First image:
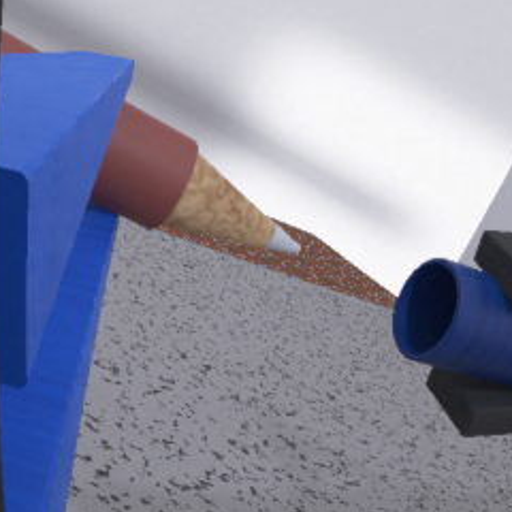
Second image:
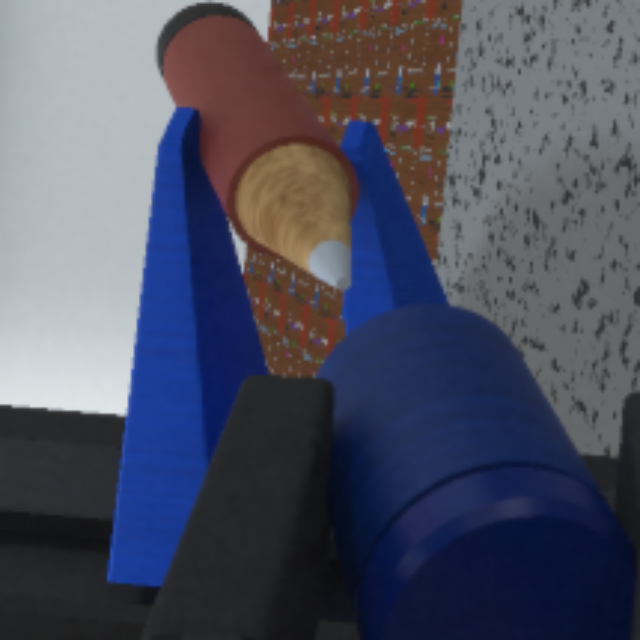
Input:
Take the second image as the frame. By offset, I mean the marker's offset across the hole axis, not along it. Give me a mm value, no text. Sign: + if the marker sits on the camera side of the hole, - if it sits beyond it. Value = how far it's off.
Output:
1.1
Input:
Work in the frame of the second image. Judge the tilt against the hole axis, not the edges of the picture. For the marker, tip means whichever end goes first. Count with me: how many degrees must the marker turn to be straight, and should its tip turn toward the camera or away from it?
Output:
5 degrees, toward the camera.
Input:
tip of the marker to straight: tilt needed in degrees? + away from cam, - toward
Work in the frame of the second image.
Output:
-5°
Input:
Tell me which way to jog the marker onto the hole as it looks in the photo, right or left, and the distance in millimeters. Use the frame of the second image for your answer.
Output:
Right, 2.4 millimeters
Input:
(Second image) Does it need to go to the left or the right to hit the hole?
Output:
right
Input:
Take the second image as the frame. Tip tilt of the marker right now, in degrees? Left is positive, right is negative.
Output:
-4°
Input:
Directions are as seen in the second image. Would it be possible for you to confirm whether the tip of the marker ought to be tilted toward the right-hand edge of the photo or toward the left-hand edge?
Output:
It ought to be tilted toward the left-hand edge.
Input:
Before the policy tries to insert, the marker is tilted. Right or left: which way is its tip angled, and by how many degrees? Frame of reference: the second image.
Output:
Right, 4 degrees
